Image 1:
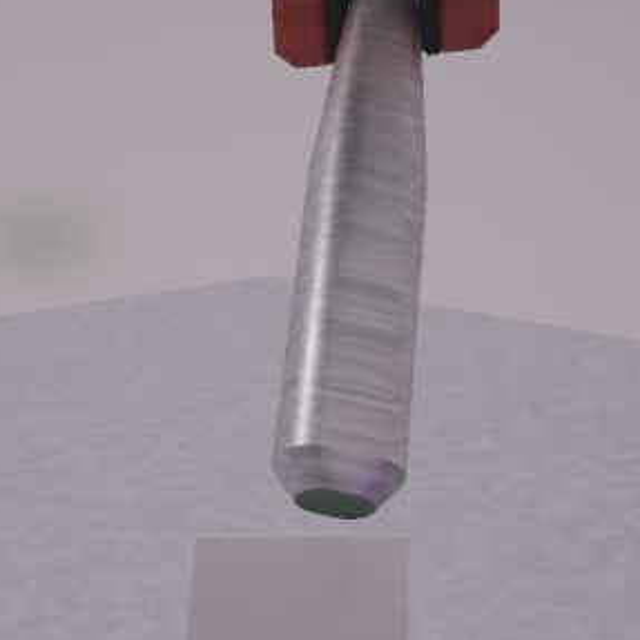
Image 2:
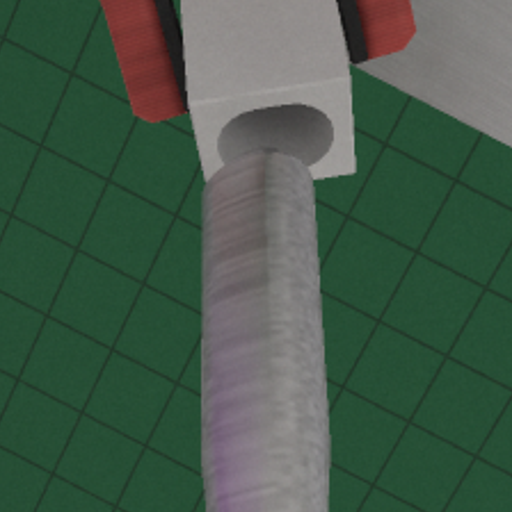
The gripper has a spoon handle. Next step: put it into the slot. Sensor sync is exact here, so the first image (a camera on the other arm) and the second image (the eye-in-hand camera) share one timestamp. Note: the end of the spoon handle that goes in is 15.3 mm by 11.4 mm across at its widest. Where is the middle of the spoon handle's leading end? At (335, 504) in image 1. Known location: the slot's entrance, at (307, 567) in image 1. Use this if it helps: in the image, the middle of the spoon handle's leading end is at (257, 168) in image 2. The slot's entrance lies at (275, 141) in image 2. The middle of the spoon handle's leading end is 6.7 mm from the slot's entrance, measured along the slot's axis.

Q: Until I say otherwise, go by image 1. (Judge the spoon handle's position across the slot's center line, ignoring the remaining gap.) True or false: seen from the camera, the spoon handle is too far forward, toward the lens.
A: True

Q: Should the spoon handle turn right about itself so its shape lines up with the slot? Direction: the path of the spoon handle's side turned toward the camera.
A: No

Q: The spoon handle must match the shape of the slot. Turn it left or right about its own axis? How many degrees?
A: Left, 21 degrees

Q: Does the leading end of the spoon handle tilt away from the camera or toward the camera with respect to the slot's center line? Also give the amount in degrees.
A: Away, 1 degree

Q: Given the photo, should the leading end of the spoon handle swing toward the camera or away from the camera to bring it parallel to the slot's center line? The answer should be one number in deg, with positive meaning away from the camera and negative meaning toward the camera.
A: -1

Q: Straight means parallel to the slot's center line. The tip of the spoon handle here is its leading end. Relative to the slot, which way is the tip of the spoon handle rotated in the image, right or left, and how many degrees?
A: Left, 3 degrees

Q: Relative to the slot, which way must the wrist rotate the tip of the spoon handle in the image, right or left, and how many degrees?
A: Right, 3 degrees
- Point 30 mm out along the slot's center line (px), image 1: (317, 340)
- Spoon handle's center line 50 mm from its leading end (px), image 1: (369, 153)
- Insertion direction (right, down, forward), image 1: [-0.07, 0.92, -0.39]
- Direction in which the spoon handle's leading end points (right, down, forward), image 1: [-0.13, 0.92, -0.37]
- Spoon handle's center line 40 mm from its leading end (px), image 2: (264, 412)
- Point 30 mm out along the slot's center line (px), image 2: (297, 307)
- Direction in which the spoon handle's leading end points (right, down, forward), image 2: [0.00, -0.86, 0.51]
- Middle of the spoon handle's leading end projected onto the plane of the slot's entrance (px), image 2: (253, 133)
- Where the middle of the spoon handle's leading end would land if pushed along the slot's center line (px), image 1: (333, 560)

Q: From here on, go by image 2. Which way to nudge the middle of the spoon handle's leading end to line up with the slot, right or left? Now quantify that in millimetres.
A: Right, 3 mm

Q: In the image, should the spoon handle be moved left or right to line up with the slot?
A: Right

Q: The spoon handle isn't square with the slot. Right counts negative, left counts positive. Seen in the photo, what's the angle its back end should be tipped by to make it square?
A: -4°
